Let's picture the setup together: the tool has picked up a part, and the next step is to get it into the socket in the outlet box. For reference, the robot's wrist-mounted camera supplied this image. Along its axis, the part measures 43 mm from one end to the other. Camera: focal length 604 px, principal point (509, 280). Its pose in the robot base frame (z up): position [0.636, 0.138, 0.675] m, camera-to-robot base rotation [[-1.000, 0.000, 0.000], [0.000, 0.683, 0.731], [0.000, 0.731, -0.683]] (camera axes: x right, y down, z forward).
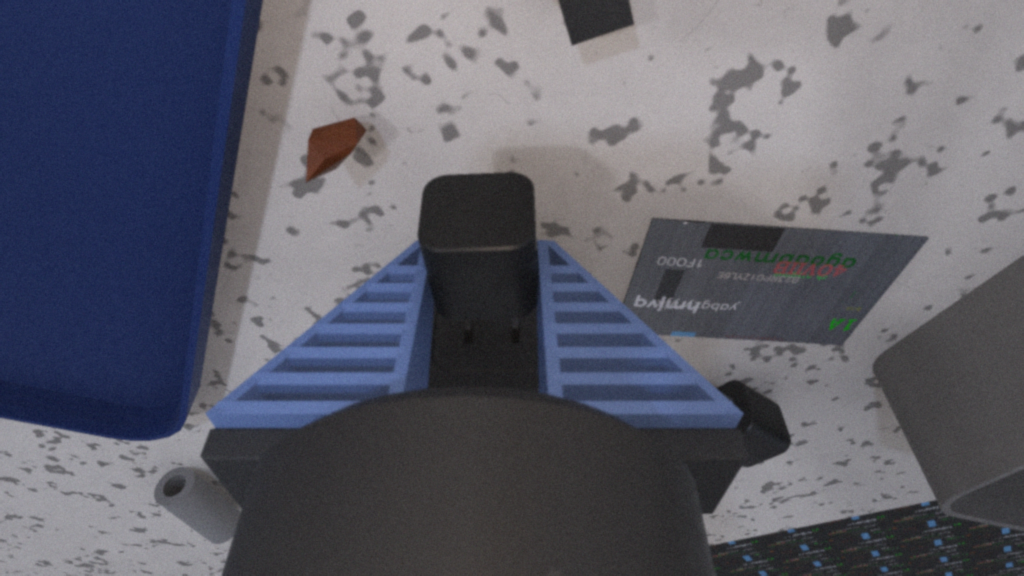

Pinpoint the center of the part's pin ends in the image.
(491, 320)
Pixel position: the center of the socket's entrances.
(492, 332)
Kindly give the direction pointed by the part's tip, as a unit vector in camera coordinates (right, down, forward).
[0.05, 0.61, 0.79]
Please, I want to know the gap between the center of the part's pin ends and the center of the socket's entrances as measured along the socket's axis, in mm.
2.9 mm
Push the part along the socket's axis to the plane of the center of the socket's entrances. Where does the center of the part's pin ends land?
(492, 326)
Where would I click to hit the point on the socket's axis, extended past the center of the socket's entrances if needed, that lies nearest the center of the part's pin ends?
(491, 325)
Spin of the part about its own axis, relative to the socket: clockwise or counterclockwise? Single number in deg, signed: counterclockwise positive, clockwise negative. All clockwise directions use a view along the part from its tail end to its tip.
0
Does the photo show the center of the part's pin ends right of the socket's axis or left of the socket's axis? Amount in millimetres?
right, 0.1 mm
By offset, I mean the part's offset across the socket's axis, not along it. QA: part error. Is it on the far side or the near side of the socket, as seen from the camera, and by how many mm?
Far side, 1.9 mm
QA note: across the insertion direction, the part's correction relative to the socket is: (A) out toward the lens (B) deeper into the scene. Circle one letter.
A
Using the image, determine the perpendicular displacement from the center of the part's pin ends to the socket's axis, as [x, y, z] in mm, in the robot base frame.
[0.0, 0.0, 1.9]
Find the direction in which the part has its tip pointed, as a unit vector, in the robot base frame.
[-0.05, 0.99, -0.10]
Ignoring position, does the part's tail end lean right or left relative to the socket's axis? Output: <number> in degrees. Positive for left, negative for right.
3
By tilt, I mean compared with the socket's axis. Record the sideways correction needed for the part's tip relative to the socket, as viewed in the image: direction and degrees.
Left, 3°
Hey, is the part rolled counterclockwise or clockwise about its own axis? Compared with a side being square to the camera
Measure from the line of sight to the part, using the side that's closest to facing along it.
clockwise
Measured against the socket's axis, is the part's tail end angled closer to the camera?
yes
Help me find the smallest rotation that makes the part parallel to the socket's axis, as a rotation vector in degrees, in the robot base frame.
[6, 0, -3]
